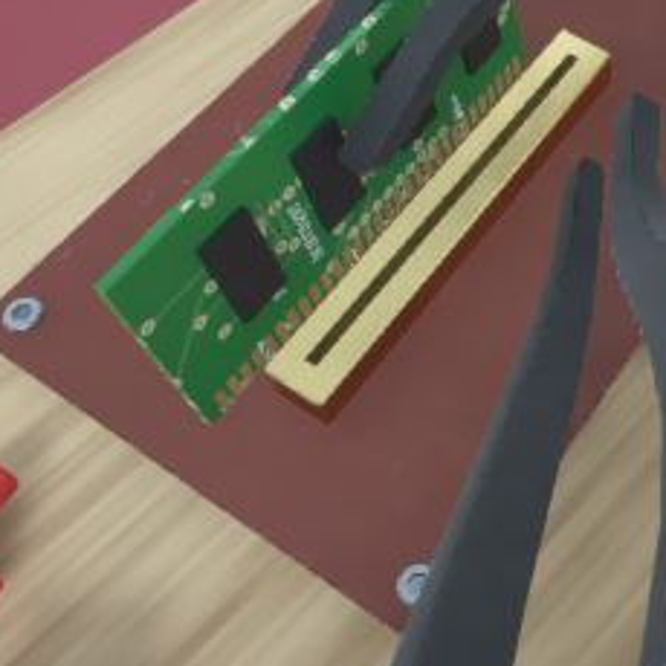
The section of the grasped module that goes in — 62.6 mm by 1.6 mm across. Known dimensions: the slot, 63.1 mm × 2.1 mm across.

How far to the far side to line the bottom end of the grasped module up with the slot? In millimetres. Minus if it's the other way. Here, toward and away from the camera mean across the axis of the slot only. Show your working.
Bottom at (381, 224), slot at (454, 194)
Gap along the axis ≈ 15.6 mm
Pushed straight in, it lands at (398, 282)
Its miss has a component of 71.9 px to the near side
Scale that way ≈ 5.97 px/mm
Offset = 71.9 / 5.97 = 12.0 mm
=> 12.0
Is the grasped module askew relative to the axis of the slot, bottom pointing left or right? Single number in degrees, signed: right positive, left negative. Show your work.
Bottom at (381, 224)
30 mm back along its center line: (318, 72)
If it were straight, that would be at (341, 82)
The difference has a component of 21.2 px left
At about 9.54 px/mm, that's 21.2 / 9.54 = 2.2 mm
Its top leans asin(2.2 / 30) = 4° that way, so its bottom points right
=> 4
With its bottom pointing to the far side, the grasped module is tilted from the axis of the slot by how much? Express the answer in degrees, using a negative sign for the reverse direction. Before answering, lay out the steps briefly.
Bottom at (381, 224)
30 mm back along its center line: (318, 72)
If it were straight, that would be at (341, 82)
The difference has a component of 15.5 px to the far side
At about 7.14 px/mm, that's 15.5 / 7.14 = 2.2 mm
Its top leans asin(2.2 / 30) = 4° that way, so its bottom points to the near side
=> -4
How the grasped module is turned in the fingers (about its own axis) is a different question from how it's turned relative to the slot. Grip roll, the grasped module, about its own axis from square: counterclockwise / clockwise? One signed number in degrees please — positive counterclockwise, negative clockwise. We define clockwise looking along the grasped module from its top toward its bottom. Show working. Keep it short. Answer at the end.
Across its bottom, its midline runs from (214, 415) to (517, 69)
Square in the fingers, that would run from (183, 390) to (547, 86)
So it's rolled about 10° counterclockwise
=> 10
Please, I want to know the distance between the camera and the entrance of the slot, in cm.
17.7 cm
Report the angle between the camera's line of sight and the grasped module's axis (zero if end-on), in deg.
37 deg
